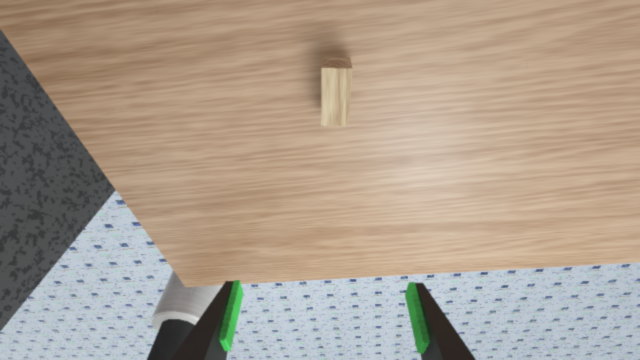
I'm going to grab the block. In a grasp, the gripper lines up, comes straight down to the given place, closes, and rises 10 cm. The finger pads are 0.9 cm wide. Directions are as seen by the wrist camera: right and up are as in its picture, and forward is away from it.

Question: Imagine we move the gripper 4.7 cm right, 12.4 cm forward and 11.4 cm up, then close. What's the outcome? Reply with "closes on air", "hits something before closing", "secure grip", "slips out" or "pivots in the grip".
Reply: hits something before closing

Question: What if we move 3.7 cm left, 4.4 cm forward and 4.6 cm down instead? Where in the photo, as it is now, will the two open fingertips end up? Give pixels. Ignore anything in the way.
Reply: (194, 342) and (314, 344)

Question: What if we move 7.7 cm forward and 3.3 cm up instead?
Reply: (272, 193) and (372, 194)
